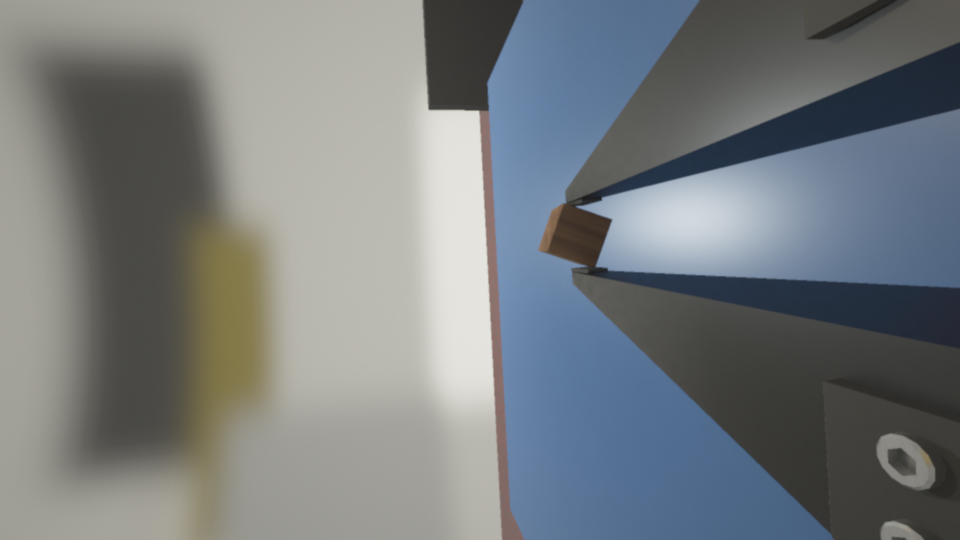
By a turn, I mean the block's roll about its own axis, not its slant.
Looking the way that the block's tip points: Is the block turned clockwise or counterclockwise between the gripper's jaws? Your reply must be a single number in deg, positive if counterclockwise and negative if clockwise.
-24
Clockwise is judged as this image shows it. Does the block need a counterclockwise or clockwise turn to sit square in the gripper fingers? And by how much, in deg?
Counterclockwise, 24 degrees
